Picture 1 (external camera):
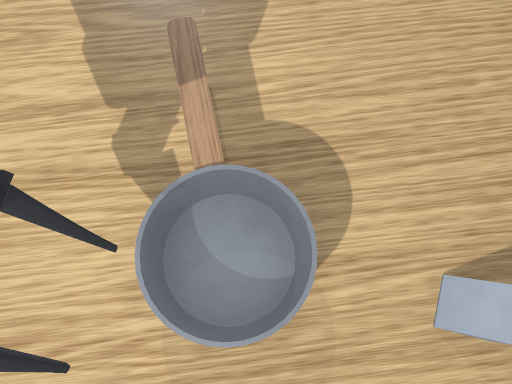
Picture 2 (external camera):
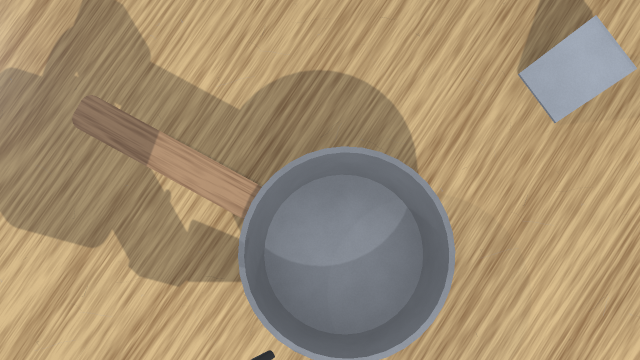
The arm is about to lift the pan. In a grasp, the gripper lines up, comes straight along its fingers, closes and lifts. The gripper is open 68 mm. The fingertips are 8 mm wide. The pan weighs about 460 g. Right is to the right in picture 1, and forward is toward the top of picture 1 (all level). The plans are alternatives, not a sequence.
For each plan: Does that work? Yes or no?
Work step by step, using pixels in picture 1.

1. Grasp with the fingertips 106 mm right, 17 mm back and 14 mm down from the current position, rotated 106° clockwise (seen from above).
Open fingertips: (227, 301) and (318, 369)
Their height above the table: 89 mm
Way in: clear.
Between the pads: nothing. They close 39 mm to the side of it.
Answer: No

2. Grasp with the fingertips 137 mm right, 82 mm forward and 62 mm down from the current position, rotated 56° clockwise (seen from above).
Open fingertips: (265, 202) and (355, 179)
Their height above the table: 41 mm
Way in: a finger hits the pan at (253, 169).
Answer: No
